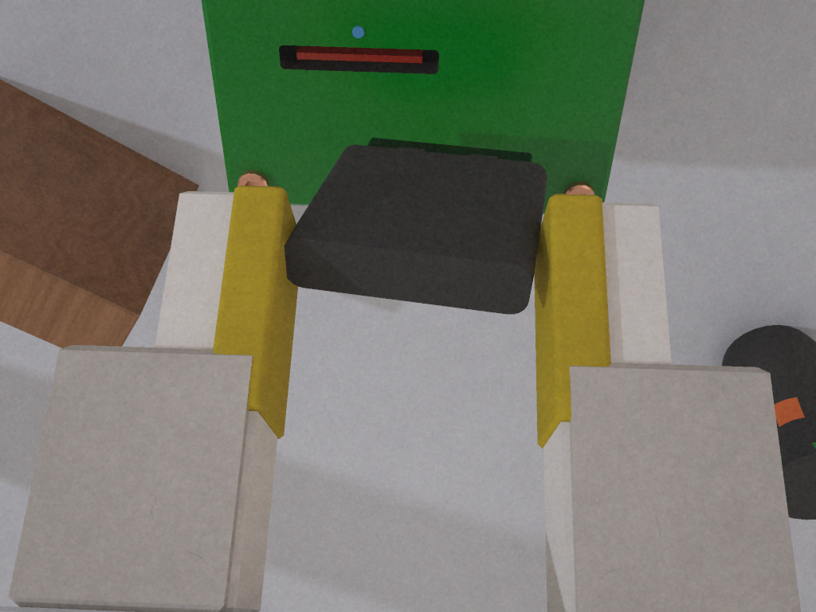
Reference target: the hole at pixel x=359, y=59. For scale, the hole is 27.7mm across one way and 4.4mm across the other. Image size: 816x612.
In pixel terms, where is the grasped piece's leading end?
[449, 155]
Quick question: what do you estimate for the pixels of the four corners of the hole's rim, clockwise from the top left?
[278, 45], [439, 50], [438, 74], [280, 69]
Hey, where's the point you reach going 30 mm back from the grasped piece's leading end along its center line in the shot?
[415, 246]
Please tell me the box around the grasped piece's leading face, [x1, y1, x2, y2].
[370, 136, 532, 174]
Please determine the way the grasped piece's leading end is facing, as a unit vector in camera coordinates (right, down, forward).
[0.20, -0.56, 0.80]
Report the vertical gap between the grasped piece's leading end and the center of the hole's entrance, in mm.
13.9 mm
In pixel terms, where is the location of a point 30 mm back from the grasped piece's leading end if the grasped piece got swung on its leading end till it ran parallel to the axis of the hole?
[449, 262]
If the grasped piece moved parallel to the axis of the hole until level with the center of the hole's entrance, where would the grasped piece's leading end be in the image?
[450, 117]
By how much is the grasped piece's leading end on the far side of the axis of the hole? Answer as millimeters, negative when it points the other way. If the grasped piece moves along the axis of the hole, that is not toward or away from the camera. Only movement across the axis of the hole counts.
8.9
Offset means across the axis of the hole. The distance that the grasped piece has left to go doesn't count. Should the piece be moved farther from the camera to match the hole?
No
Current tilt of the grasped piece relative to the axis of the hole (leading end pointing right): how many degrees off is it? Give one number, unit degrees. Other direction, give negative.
9.6
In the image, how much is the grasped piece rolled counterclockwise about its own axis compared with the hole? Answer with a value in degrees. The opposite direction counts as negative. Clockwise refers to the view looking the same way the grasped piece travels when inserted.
0.6
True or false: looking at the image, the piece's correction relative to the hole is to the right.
False
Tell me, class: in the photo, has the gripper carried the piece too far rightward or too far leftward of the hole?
It has carried it too far rightward.
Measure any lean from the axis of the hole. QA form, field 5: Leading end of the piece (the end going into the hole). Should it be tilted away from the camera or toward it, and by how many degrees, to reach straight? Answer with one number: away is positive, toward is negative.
-3.7°
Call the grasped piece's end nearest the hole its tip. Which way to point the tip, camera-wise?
Toward the camera.
